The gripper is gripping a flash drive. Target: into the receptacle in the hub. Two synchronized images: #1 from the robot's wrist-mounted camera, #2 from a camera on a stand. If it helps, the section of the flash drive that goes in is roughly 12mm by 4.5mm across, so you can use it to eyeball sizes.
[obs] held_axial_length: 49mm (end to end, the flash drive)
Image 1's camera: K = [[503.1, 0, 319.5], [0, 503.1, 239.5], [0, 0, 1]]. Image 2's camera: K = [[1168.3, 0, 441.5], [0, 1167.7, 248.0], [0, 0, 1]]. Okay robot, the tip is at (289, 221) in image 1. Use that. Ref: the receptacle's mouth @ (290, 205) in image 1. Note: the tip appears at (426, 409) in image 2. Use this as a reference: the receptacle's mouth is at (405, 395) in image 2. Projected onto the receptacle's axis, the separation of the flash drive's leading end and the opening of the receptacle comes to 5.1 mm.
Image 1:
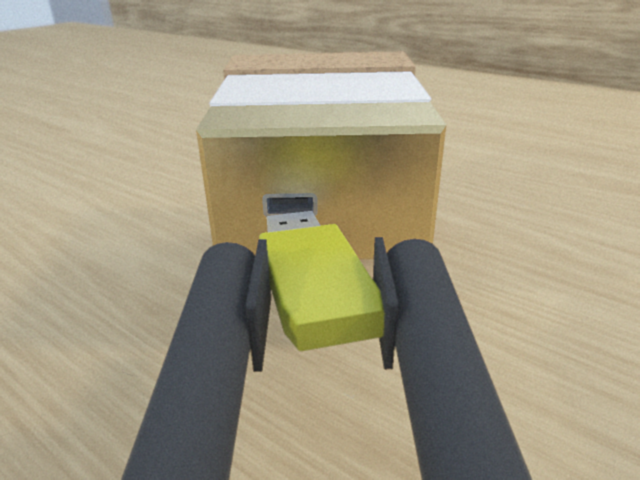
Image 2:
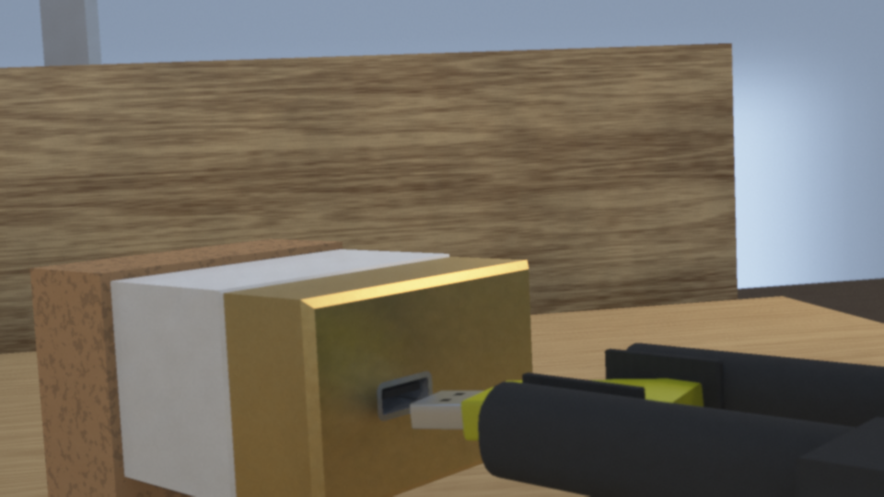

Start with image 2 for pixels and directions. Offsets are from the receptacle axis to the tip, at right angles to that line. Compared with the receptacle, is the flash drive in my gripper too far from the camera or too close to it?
It's too far from the camera.

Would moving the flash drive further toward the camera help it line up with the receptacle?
Yes

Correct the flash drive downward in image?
No

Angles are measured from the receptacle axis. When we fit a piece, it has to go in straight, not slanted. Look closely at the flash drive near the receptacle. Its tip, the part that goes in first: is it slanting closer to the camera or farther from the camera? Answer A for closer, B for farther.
A

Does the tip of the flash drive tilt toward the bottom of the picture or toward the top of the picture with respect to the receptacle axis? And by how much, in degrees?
Down, 7.8°

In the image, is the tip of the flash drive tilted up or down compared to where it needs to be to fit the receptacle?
down
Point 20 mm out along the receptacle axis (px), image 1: (286, 243)
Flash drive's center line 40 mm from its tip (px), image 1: (328, 303)
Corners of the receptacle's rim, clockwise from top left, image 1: (266, 197), (313, 196), (313, 213), (267, 214)
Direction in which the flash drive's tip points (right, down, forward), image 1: [-0.24, -0.43, 0.87]
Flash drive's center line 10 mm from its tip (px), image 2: (475, 409)
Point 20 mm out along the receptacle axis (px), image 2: (488, 408)
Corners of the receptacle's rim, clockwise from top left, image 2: (381, 389), (427, 376), (428, 402), (382, 415)
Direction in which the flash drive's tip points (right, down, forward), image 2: [-0.87, 0.06, 0.49]
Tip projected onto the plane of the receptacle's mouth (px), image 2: (406, 405)
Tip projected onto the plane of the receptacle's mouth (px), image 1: (290, 212)
